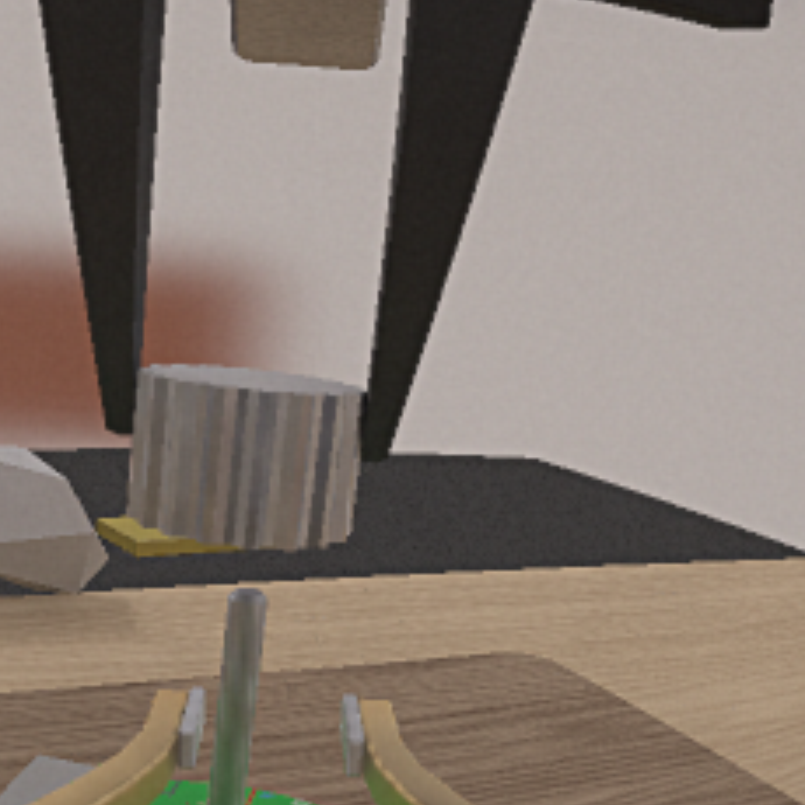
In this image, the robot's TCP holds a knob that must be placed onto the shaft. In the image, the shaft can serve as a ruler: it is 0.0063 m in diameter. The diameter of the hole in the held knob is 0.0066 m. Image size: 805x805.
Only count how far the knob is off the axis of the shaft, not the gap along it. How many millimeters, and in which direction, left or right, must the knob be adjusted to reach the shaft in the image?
2.8 mm, right
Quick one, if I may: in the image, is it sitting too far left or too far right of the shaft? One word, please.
left
